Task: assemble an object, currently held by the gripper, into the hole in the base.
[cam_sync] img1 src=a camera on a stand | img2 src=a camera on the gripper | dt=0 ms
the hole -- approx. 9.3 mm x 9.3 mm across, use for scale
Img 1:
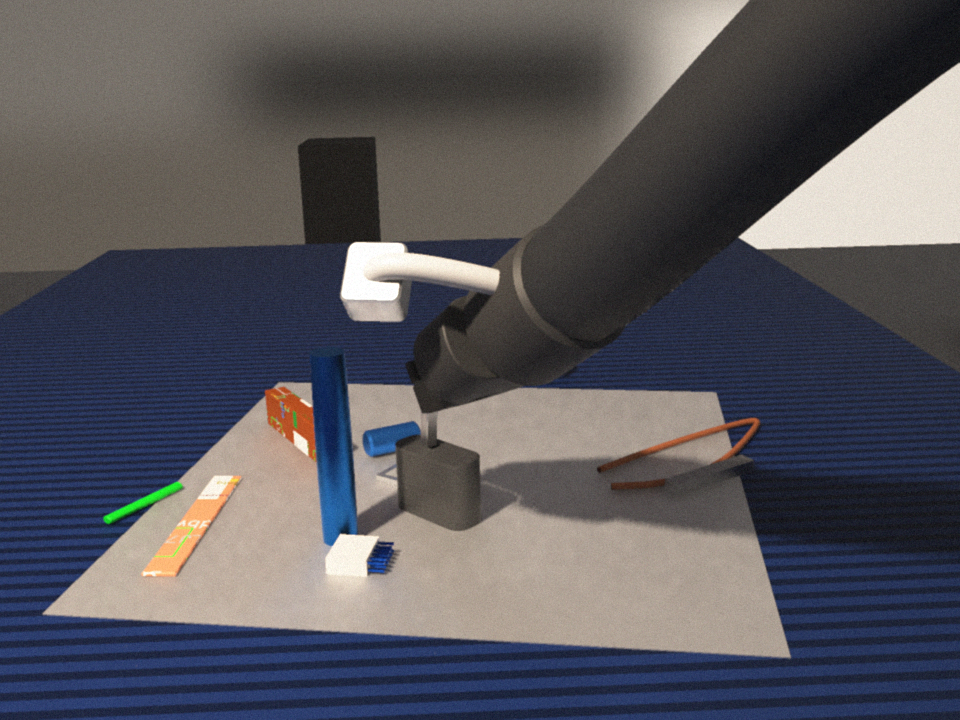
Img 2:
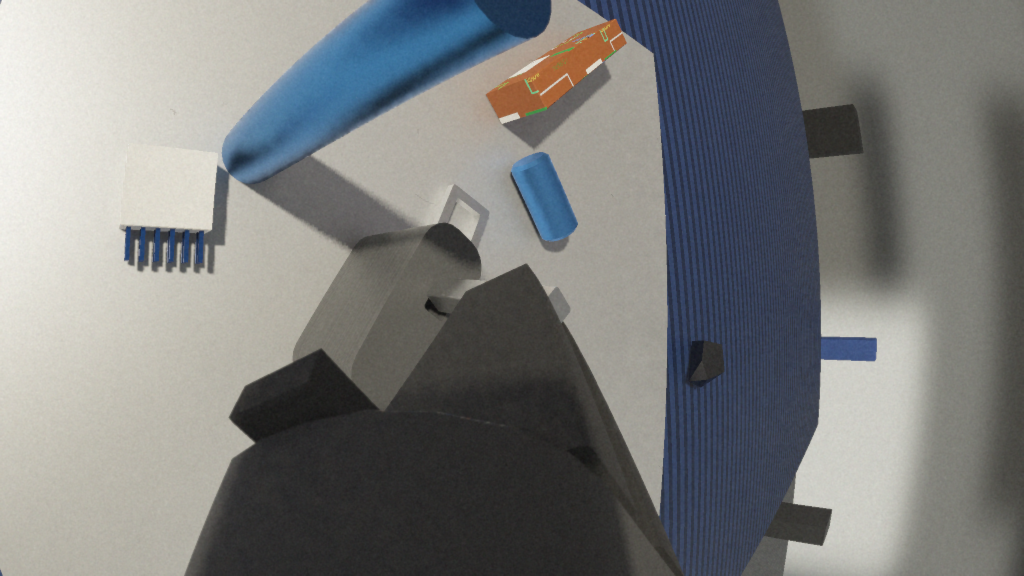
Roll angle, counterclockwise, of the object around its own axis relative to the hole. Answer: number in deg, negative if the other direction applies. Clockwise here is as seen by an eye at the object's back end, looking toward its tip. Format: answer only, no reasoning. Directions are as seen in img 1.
-13

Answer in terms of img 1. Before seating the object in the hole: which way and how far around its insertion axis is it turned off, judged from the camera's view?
clockwise 13°

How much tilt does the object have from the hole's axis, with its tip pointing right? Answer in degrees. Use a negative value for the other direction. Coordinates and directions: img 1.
-3

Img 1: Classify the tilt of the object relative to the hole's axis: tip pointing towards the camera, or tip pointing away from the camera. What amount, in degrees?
6 deg away

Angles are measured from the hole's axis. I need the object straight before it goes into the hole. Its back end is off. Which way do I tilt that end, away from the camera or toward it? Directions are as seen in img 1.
Away from the camera.

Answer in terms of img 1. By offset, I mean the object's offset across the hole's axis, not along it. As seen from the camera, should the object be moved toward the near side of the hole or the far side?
near

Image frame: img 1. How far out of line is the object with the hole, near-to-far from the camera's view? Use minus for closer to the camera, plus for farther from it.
+1.1 mm

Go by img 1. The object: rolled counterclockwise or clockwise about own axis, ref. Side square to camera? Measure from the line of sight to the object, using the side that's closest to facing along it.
counterclockwise
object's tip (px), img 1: (428, 444)
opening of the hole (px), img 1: (432, 445)
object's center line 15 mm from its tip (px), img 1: (428, 424)
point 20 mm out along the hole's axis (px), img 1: (431, 418)
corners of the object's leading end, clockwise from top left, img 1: (420, 443), (430, 440), (437, 445), (426, 448)
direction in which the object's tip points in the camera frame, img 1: [-0.04, 0.92, 0.40]
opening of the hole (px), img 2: (438, 303)
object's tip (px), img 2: (441, 294)
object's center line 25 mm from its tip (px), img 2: (487, 300)
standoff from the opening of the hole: 0.0007 m
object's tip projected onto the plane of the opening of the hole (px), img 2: (439, 294)
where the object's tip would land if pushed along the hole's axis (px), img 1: (428, 445)

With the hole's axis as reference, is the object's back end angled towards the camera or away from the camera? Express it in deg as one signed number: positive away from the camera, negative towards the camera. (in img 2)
-5
